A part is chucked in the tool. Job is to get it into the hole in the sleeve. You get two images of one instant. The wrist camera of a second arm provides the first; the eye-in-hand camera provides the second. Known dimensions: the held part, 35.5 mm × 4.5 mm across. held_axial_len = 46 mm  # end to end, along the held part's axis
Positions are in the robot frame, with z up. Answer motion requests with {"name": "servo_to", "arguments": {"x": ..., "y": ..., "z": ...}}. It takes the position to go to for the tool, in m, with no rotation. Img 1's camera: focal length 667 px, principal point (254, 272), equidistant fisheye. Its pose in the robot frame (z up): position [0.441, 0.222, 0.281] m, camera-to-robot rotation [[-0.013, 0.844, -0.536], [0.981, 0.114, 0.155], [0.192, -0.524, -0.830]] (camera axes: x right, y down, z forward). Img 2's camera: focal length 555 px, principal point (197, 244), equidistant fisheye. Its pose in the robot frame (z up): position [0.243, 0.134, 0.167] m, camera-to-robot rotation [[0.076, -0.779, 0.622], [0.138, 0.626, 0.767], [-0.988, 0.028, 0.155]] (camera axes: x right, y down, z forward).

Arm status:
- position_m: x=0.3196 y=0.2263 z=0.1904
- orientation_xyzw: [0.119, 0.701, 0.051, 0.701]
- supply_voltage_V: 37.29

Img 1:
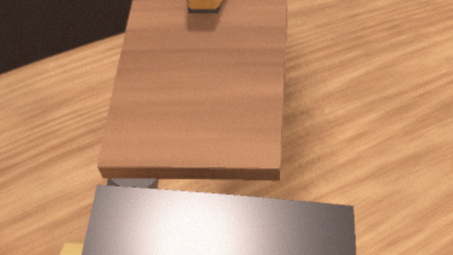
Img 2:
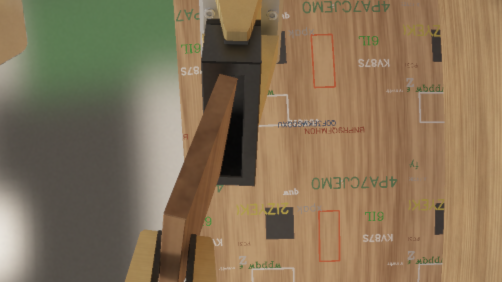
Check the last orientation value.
[0.119, 0.701, 0.051, 0.701]

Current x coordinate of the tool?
0.3196

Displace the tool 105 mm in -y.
{"name": "servo_to", "arguments": {"x": 0.3196, "y": 0.1213, "z": 0.1904}}

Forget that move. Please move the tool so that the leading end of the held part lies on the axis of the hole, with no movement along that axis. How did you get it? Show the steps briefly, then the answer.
Now at x=0.3196 y=0.2263 z=0.1904
Move by x=0.0002 y=0.0078 z=-0.0019
x: 0.3196 + 0.0002 = 0.3198
y: 0.2263 + 0.0078 = 0.2341
z: 0.1904 - 0.0019 = 0.1885
Answer: {"name": "servo_to", "arguments": {"x": 0.3198, "y": 0.2341, "z": 0.1885}}
